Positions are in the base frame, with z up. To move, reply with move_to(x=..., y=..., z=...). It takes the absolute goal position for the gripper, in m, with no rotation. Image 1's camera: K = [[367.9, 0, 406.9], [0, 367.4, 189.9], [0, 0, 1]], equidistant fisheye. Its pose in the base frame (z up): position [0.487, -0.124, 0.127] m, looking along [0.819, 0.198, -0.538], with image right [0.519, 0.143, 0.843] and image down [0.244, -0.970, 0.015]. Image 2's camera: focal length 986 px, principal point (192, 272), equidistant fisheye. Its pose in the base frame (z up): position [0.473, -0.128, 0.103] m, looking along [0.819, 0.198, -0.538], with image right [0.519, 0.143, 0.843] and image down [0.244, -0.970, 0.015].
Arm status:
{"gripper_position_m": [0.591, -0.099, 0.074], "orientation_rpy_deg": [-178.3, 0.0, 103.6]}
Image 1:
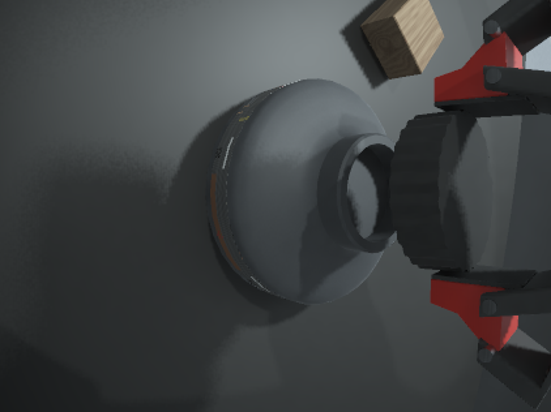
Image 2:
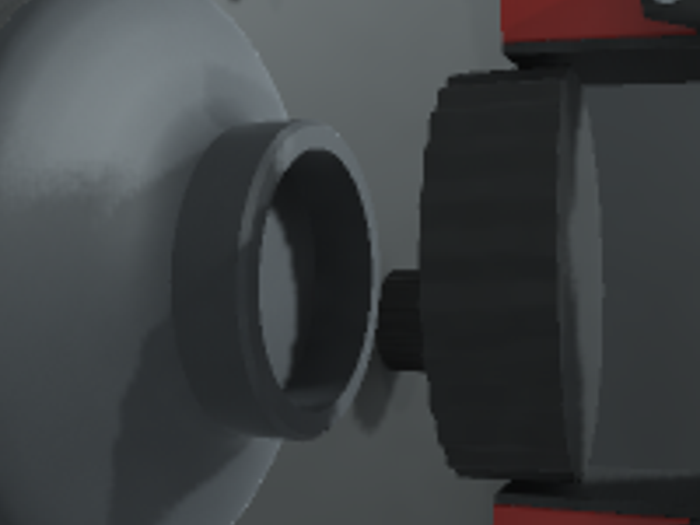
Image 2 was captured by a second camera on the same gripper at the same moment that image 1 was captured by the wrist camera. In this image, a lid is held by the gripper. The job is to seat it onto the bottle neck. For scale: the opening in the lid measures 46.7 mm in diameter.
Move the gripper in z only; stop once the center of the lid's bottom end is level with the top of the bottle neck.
move_to(x=0.591, y=-0.099, z=0.052)
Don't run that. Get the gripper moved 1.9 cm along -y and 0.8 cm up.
move_to(x=0.591, y=-0.118, z=0.082)
